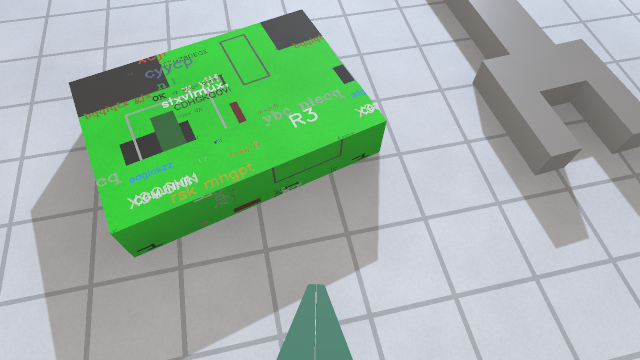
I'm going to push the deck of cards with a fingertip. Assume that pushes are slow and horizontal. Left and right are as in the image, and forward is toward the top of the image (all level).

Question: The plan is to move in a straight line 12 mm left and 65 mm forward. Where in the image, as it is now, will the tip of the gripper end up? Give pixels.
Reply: (283, 115)

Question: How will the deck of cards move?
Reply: It slides, and turns counterclockwise by about 25° (seen from above).
